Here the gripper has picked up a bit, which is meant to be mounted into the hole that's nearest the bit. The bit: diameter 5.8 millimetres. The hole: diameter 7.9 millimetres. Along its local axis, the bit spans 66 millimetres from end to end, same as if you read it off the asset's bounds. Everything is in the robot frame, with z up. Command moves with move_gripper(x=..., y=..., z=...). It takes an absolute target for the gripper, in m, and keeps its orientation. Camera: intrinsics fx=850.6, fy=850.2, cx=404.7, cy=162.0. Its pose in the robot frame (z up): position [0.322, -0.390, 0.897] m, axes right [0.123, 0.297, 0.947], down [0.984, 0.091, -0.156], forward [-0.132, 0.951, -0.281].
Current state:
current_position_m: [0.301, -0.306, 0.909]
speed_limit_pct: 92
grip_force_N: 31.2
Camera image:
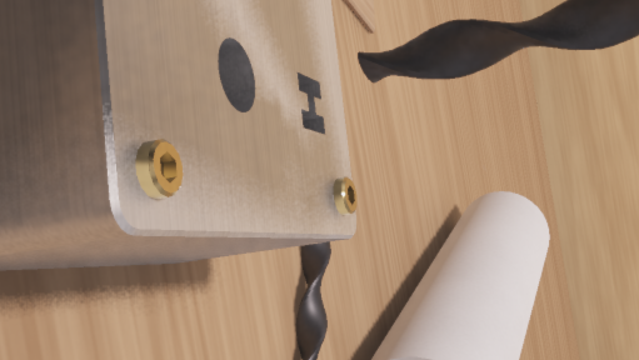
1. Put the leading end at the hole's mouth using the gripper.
move_gripper(x=0.300, y=-0.309, z=0.896)
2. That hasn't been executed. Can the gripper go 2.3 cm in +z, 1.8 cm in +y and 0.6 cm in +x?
move_gripper(x=0.307, y=-0.288, z=0.932)
